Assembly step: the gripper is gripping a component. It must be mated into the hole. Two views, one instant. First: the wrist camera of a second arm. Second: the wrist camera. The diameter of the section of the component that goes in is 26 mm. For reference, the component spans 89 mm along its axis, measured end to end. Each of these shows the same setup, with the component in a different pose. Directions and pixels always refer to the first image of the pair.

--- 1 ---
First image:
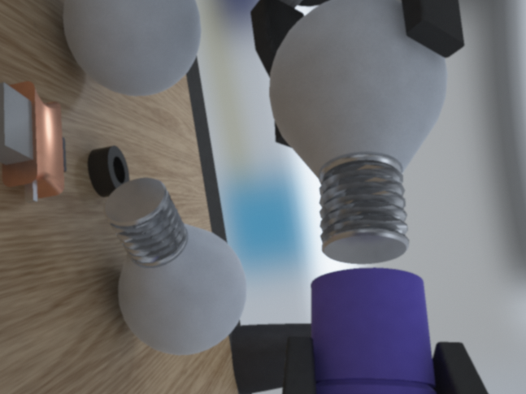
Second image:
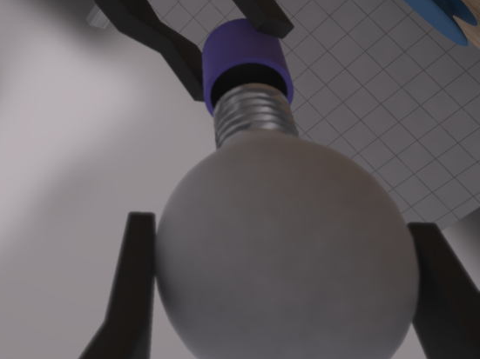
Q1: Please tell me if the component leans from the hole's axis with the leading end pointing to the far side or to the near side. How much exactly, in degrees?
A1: 0°
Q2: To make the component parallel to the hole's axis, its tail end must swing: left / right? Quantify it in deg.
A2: 0°
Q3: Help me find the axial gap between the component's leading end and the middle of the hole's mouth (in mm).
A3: 10.5

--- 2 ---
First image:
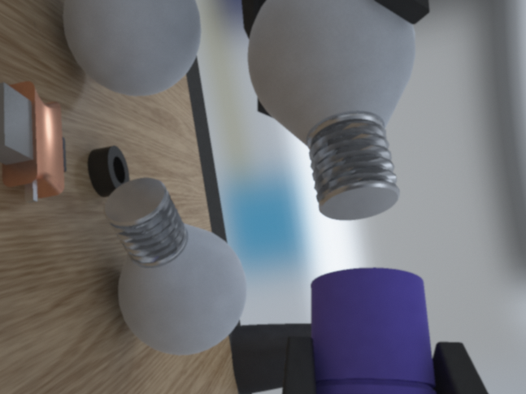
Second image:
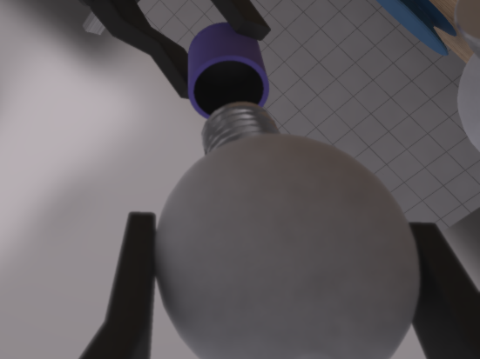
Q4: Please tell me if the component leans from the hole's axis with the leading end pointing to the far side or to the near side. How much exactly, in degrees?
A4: 2° to the far side
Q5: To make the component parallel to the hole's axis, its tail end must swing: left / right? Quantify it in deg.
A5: 7° right
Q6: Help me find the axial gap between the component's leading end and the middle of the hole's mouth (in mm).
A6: 26.5

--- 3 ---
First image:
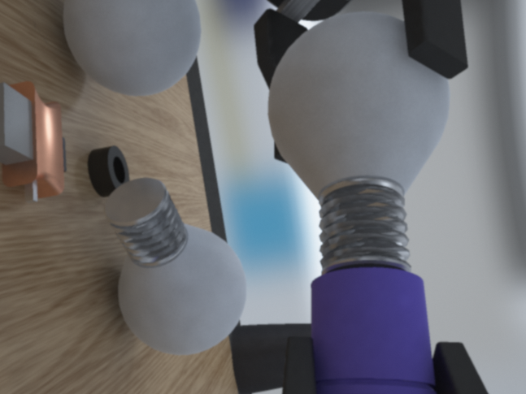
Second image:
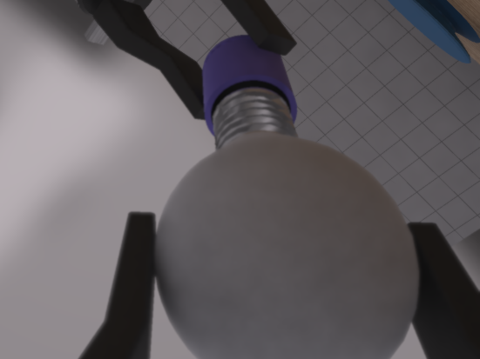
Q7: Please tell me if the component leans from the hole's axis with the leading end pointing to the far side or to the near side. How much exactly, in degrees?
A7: 0°
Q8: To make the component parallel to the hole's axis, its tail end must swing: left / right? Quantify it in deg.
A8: 0°
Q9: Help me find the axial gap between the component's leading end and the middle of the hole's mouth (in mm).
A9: 2.4

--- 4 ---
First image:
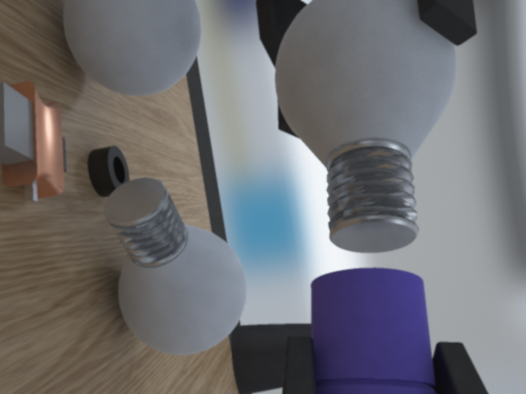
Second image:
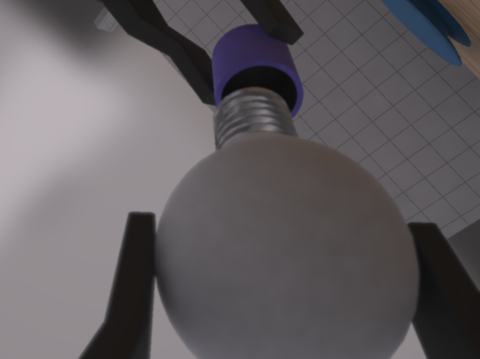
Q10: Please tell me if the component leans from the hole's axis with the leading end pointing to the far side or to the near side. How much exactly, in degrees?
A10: 0°
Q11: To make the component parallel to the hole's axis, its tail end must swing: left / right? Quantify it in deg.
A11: 0°
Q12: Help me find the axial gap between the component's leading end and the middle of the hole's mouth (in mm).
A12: 12.9

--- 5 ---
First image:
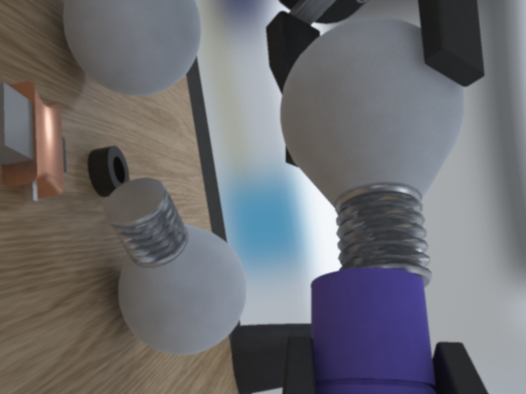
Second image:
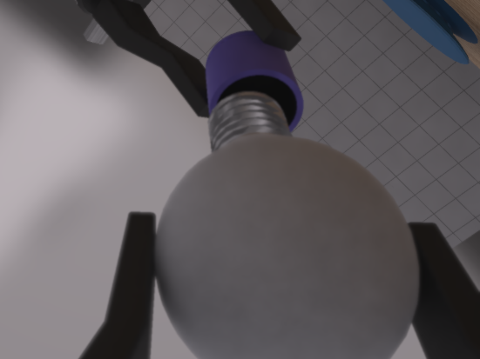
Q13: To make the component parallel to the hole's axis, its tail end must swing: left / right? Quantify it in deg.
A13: 1° right
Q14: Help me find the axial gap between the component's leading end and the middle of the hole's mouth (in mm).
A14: 0.4
